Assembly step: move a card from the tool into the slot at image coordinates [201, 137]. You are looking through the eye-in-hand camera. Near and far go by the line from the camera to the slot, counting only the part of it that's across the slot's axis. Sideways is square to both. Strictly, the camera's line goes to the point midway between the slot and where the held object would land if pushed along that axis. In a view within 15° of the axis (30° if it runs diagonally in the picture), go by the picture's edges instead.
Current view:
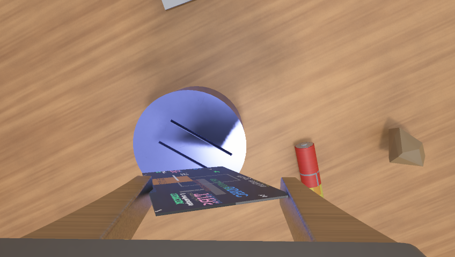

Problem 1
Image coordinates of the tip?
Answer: x=184, y=170
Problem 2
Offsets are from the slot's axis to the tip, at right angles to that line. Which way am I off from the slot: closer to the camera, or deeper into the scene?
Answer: Deeper into the scene.
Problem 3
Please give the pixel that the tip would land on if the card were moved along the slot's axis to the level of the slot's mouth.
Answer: x=191, y=154
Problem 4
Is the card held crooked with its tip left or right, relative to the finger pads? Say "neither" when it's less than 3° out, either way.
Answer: Left
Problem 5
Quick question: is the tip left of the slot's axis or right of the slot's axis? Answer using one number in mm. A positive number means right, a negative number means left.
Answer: -1.6
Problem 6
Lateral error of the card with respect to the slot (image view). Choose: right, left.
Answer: Left
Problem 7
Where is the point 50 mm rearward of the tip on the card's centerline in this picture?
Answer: x=204, y=185
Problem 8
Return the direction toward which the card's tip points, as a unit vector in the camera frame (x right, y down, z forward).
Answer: [-0.35, 0.00, 0.94]
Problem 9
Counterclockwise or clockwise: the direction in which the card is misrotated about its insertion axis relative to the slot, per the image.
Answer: counterclockwise
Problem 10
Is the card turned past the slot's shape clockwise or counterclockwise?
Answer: counterclockwise
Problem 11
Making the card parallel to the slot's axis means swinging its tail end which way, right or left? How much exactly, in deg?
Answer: Left, 14°
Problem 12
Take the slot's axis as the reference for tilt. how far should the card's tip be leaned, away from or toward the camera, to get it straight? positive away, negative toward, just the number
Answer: -20°
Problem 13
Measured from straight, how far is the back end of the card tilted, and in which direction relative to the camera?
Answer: 20°, toward the camera
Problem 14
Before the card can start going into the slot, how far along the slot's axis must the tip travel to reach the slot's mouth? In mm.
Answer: Hard to tell from this far: about 22 to 44 mm. A closer look would settle it.
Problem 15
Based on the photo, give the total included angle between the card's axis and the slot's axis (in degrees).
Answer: 24°
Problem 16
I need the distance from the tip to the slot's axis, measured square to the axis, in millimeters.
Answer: 15.9 mm
